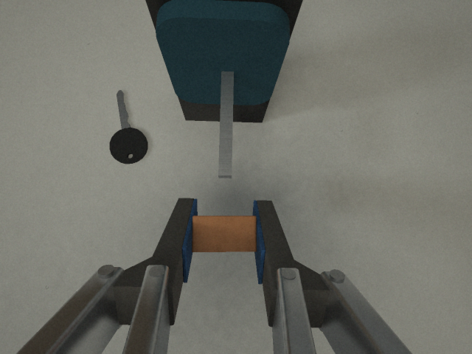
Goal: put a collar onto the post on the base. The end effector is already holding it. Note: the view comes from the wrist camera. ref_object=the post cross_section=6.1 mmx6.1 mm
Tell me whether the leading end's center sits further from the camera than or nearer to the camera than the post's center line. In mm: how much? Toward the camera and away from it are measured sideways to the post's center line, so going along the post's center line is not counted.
Can't tell exactly from this view: somewhere between 1.0 mm nearer and 9.0 mm further. I'd look again from closer, or from another side.
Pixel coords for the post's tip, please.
[225, 176]
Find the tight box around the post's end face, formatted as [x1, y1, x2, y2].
[218, 175, 231, 178]
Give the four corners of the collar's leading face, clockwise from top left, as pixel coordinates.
[192, 215], [256, 215], [250, 219], [198, 219]
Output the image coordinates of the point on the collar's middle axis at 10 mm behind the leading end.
[224, 240]
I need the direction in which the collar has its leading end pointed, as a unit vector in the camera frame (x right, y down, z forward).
[0.00, -0.98, 0.20]
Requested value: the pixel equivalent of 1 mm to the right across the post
2.2
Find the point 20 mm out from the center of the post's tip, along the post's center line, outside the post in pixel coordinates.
[223, 220]
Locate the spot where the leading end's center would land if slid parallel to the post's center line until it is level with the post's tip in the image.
[225, 178]
